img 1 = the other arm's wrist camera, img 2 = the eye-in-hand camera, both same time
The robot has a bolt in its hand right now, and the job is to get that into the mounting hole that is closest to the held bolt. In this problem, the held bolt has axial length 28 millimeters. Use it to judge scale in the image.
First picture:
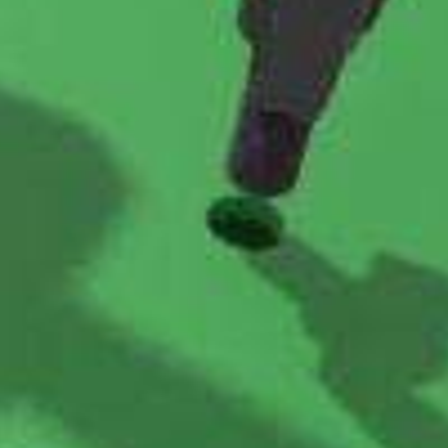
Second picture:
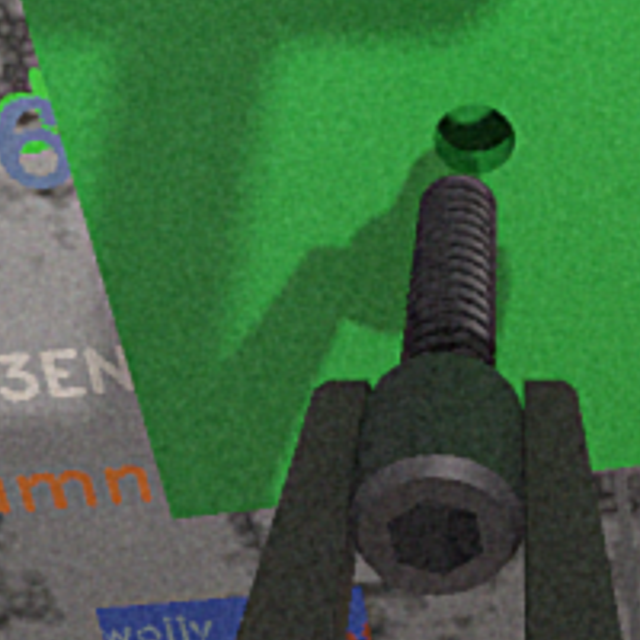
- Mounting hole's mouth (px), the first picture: [246, 222]
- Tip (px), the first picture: [260, 175]
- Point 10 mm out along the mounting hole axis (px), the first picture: [263, 152]
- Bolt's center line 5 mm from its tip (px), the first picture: [269, 139]
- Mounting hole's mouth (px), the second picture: [474, 139]
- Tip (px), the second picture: [458, 205]
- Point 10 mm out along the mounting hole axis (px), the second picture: [470, 218]
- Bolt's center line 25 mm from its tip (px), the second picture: [438, 492]
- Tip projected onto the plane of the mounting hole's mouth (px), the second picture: [462, 143]
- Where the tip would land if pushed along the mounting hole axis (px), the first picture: [246, 230]
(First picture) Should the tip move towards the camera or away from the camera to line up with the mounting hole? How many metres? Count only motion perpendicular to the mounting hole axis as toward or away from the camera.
Away, 0.0013 m
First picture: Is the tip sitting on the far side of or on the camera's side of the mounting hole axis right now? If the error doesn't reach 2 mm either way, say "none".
none
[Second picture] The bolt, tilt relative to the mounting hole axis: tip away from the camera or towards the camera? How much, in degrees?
0°
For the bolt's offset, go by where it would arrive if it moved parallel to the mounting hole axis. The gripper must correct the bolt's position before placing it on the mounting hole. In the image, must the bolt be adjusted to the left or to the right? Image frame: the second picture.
To the right
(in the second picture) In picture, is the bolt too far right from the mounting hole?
No
